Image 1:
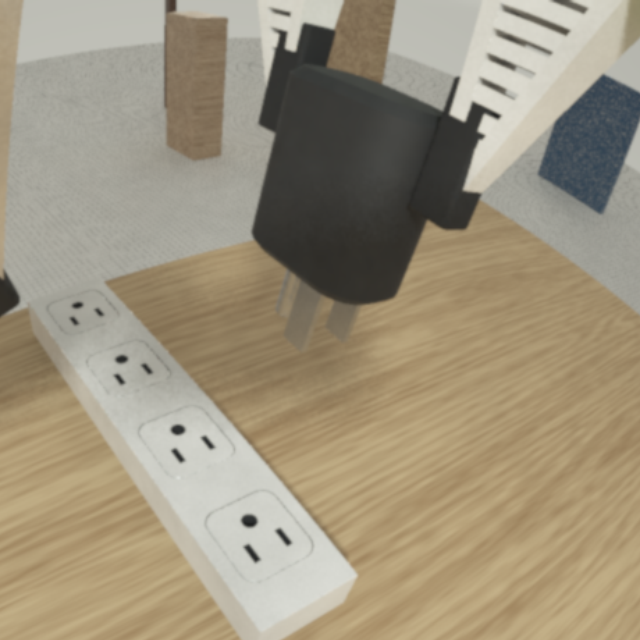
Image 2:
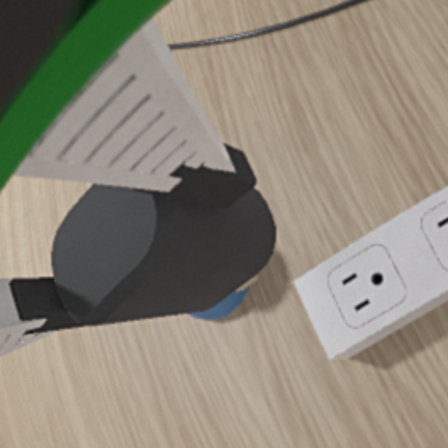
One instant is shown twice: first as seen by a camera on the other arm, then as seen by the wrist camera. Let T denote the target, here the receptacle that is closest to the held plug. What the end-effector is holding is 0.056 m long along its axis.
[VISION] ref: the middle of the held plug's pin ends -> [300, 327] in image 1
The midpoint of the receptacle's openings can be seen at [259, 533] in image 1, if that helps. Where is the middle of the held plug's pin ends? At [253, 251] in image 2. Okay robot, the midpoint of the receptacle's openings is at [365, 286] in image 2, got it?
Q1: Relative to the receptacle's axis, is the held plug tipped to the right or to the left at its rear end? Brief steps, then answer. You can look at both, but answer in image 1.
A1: Leading end at [300, 327]
50 mm back along its center line: [368, 116]
If it were straight, that would be at [336, 113]
The difference has a component of 32.4 px to the right
At about 5.57 px/mm, that's 32.4 / 5.57 = 5.8 mm
Its rear end leans asin(5.8 / 50) = 7° that way, so its leading end points to the left
So: right
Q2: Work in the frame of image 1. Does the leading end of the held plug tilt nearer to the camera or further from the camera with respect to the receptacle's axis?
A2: nearer
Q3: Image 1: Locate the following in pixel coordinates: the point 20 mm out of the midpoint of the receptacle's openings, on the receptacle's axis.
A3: [267, 497]
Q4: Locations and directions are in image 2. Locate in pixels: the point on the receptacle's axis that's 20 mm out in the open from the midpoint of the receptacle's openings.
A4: [346, 280]
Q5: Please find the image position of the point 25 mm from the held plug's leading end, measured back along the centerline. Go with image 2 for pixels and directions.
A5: [198, 247]
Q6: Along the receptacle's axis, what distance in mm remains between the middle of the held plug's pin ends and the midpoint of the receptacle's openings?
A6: 83.8 mm
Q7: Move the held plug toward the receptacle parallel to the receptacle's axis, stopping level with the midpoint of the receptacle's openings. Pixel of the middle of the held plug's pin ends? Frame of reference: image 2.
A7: [366, 286]
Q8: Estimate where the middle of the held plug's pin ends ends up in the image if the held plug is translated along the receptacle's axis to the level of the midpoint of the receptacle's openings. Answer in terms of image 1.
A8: [259, 533]
